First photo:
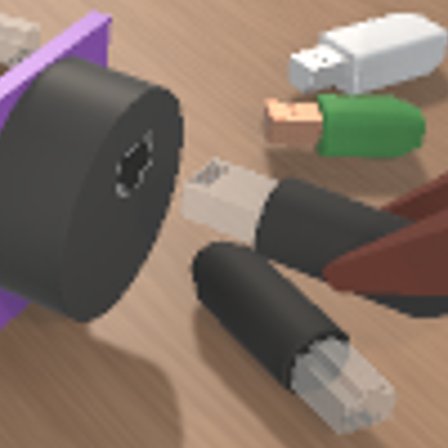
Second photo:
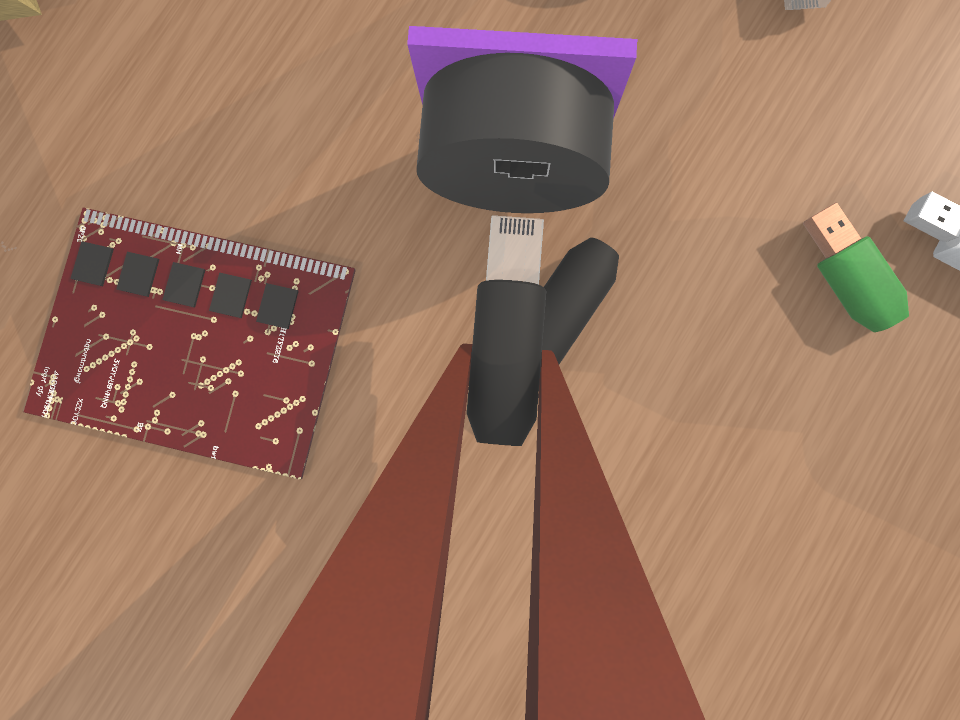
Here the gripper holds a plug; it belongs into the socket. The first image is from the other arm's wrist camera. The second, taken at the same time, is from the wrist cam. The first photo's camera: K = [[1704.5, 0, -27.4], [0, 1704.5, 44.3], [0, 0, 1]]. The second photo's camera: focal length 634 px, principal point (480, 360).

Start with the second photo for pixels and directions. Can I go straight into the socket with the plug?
Yes. It's lined up and straight, so guide it straight in.
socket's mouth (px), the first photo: (134, 162)
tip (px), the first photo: (196, 185)
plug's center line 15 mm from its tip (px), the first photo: (272, 215)
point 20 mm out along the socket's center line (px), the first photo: (233, 199)
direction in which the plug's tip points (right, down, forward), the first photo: [-0.83, -0.31, 0.46]
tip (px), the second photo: (517, 221)
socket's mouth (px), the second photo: (521, 167)
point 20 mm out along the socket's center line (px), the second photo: (514, 253)
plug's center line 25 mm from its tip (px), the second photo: (508, 330)
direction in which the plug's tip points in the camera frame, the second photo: [0.08, -0.99, 0.09]
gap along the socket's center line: 12.5 mm
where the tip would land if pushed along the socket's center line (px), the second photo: (521, 167)
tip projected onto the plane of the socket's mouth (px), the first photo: (134, 162)
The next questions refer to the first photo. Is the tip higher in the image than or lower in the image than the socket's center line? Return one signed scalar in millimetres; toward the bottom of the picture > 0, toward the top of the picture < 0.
0.0
